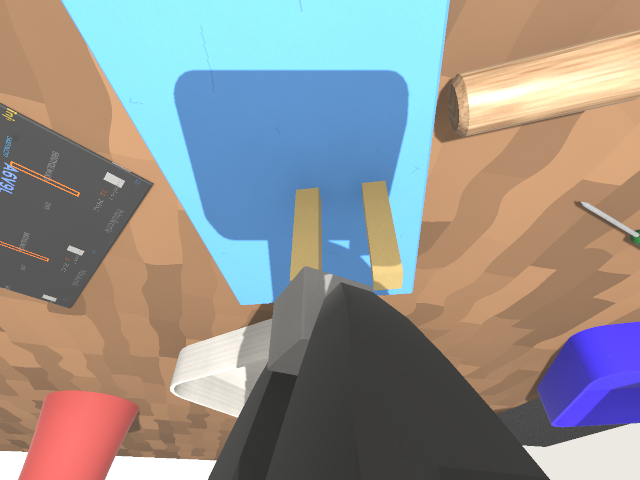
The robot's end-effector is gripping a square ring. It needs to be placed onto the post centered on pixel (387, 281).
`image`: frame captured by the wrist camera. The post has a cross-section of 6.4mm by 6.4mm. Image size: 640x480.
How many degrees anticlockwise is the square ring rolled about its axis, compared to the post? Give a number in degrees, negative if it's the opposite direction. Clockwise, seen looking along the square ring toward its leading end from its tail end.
-35
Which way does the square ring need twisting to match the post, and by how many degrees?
Counterclockwise, 35°
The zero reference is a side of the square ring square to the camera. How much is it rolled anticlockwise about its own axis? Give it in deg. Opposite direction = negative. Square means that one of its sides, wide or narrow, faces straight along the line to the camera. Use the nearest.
-28
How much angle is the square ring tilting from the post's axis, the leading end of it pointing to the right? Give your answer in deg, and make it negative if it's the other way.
0
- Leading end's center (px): (321, 294)
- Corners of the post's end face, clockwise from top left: (373, 274), (403, 272), (401, 288), (373, 290)
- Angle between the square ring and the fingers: 1 degree
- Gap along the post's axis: 3 mm
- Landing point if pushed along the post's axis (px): (321, 283)
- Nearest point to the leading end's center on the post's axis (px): (389, 292)
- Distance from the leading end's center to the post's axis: 15 mm
